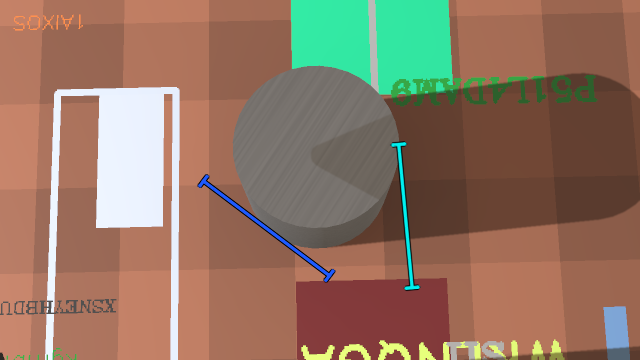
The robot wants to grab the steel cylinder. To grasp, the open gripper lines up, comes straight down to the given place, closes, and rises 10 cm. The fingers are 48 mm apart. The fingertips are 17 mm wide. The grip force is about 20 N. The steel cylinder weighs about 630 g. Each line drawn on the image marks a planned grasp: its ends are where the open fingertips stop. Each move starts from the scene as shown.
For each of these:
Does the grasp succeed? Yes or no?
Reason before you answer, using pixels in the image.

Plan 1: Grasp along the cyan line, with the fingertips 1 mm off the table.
Open fingertips: [398, 144] and [412, 287]
Way in: a finger hits the steel cylinder at [376, 96].
Answer: No

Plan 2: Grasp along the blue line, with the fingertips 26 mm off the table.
Open fingertips: [203, 181] and [329, 275]
Way in: clear.
The fingers overlap it by 20 mm from their tips.
They meet a corner or a slope.
That's too steep for friction to hold.
Answer: No
